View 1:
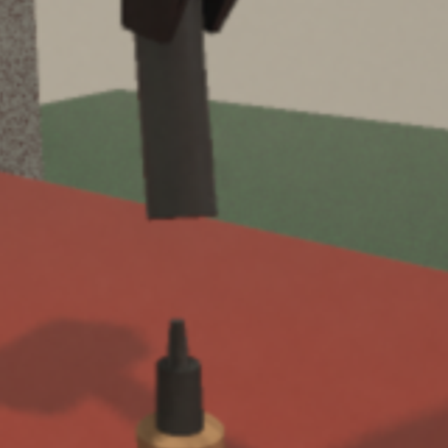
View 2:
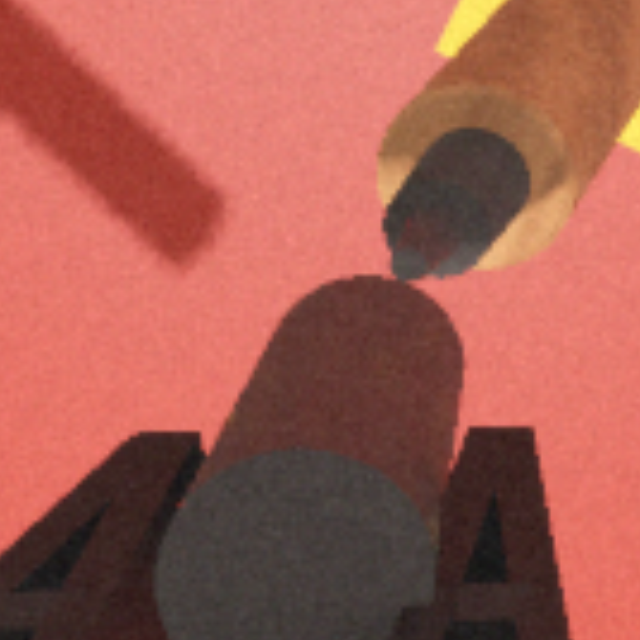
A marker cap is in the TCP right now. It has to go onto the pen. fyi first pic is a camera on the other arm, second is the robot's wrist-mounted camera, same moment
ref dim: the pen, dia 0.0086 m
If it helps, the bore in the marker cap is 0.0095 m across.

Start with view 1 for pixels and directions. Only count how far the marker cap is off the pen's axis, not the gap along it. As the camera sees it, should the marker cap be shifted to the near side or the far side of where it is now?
the near side
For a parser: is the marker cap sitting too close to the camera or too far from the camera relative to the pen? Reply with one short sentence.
It is too far from the camera.
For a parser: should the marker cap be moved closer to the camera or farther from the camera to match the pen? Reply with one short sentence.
It should be moved closer to the camera.
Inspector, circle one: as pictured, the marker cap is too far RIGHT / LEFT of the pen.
Right
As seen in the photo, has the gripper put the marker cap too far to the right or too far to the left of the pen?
It has put it too far to the right.
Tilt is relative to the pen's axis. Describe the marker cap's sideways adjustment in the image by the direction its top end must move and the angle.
Right, 3°
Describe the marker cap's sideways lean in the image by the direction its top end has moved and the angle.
Left, 3°
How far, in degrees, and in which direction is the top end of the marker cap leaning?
3° to the left
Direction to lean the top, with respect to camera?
Toward the camera.
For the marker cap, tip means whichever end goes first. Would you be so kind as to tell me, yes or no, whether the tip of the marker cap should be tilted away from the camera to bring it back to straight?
Yes
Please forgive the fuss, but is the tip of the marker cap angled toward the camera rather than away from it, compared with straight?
Yes
